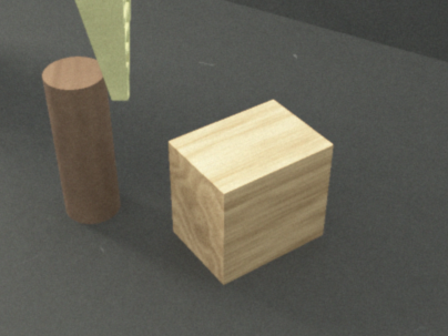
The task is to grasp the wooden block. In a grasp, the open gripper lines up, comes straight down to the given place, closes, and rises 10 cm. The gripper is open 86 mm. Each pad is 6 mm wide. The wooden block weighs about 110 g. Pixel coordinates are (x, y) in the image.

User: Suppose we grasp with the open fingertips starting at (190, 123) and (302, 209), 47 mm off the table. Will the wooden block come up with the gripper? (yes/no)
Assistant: yes
